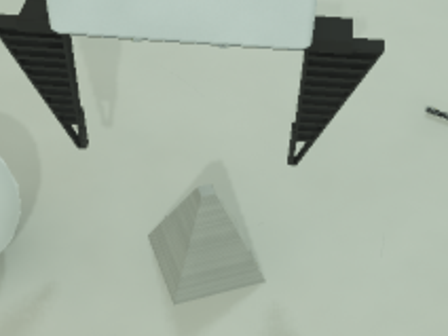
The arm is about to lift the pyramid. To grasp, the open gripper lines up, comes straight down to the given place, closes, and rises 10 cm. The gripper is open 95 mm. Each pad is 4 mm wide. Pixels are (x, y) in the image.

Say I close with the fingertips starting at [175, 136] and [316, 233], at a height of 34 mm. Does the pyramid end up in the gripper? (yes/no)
no
